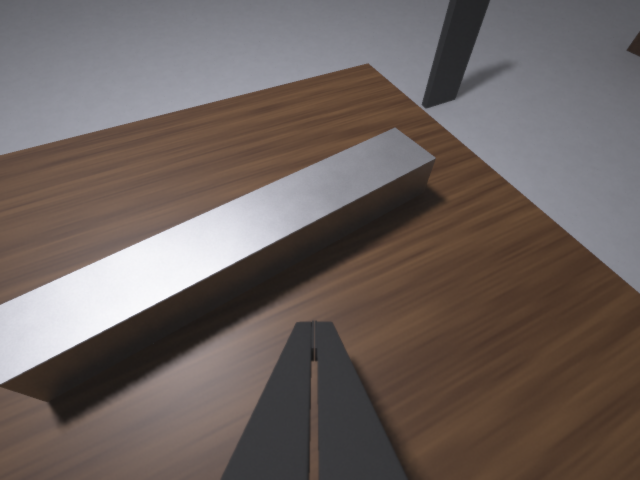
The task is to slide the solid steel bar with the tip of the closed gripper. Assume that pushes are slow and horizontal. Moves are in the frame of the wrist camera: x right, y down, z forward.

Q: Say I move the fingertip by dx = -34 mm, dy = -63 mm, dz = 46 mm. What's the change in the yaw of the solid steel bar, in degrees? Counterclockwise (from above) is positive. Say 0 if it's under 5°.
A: 14

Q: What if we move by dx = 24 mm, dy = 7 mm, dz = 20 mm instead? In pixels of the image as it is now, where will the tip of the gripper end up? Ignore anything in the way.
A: [362, 329]

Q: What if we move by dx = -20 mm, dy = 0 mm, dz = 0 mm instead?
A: [268, 326]

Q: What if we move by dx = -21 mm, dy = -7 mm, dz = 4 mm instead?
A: [268, 308]

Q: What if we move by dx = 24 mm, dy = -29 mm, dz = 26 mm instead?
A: [361, 257]

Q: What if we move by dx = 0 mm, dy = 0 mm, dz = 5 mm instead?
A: [314, 323]

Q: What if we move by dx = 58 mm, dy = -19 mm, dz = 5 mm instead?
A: [441, 281]
